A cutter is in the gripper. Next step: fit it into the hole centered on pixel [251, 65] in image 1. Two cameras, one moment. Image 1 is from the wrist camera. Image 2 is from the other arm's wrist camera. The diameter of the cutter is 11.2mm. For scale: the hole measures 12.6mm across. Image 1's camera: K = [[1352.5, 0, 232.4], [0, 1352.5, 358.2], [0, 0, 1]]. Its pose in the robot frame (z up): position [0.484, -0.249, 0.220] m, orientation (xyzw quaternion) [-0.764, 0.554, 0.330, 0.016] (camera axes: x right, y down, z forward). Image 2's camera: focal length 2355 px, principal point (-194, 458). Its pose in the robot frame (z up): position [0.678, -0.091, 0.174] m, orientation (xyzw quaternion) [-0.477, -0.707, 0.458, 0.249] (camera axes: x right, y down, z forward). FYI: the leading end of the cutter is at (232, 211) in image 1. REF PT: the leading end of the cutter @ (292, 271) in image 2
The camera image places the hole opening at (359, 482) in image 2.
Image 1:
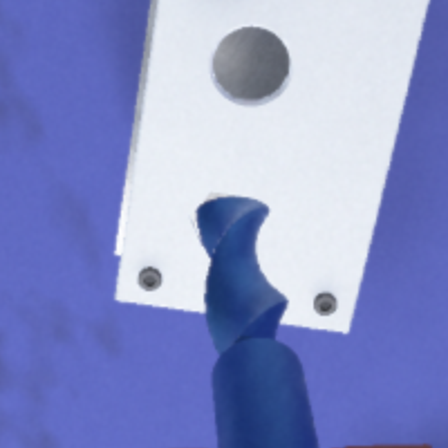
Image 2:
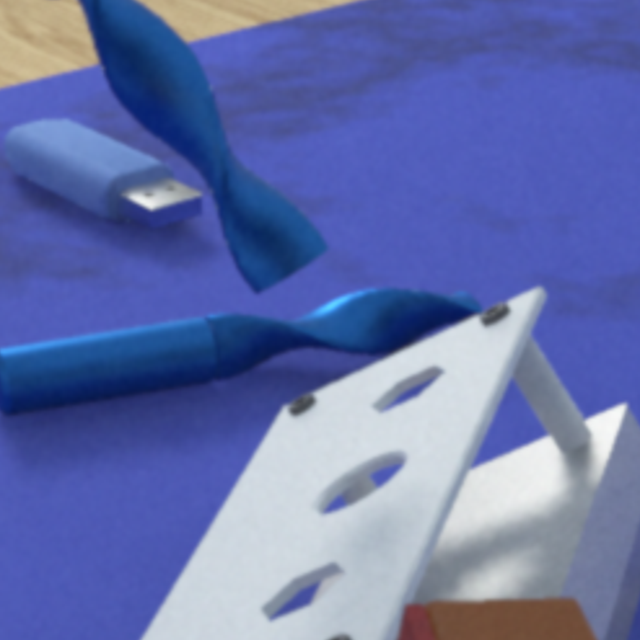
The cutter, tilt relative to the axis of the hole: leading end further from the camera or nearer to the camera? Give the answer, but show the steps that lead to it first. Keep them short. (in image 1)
Leading end at (232, 211)
50 mm back along its center line: (259, 392)
If it were straight, that would be at (241, 381)
The difference has a component of 12.8 px further from the camera
At about 7.21 px/mm, that's 12.8 / 7.21 = 1.8 mm
Its rear end leans asin(1.8 / 50) = 2° that way, so its leading end points nearer to the camera
Answer: nearer

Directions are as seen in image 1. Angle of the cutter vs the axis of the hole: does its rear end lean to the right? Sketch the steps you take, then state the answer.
Leading end at (232, 211)
50 mm back along its center line: (259, 392)
If it were straight, that would be at (241, 381)
The difference has a component of 17.7 px to the right
At about 8.42 px/mm, that's 17.7 / 8.42 = 2.1 mm
Its rear end leans asin(2.1 / 50) = 2° that way, so its leading end points to the left
Answer: yes

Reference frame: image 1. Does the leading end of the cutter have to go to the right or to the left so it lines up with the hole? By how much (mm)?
4.6 mm right

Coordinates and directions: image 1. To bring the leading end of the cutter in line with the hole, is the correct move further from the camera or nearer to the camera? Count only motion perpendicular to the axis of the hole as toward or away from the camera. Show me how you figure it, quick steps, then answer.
Image 1: leading end at (232, 211), hole at (251, 65)
Image 2: leading end at (292, 271), hole at (359, 482)
Let g be the gap along the axis, d the offset away from image 1's camera, and s the offset to the right in image 1
s ≈ -4.6 mm
In image 1 it looks 21.0 mm out along the axis: 0.3 g + 0.95 d + 0.03 s = 21.0
In image 2 it looks 27.3 mm out along the axis: 0.96 g + 0.28 d + 0.06 s = 27.3
Solving: g = 24.5 mm, d = 14.5 mm
Answer: nearer

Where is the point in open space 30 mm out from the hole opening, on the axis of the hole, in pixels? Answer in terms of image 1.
(258, 131)

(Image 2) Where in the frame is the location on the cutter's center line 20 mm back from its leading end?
(202, 143)

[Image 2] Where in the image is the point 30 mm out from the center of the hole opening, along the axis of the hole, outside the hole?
(229, 285)

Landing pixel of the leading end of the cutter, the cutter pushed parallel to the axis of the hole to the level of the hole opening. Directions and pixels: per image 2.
(393, 427)

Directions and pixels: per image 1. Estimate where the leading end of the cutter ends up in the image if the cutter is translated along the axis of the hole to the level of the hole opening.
(229, 151)

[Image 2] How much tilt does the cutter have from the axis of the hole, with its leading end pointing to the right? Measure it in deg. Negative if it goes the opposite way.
+2

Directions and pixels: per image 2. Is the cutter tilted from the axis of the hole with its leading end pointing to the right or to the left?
right
